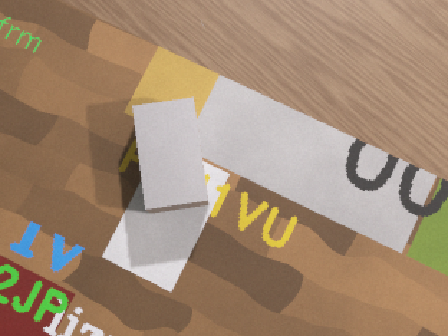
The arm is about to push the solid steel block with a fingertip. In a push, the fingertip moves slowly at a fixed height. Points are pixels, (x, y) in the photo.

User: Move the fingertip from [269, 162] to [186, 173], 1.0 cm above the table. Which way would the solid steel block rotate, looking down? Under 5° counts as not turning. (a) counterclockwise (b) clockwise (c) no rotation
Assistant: b
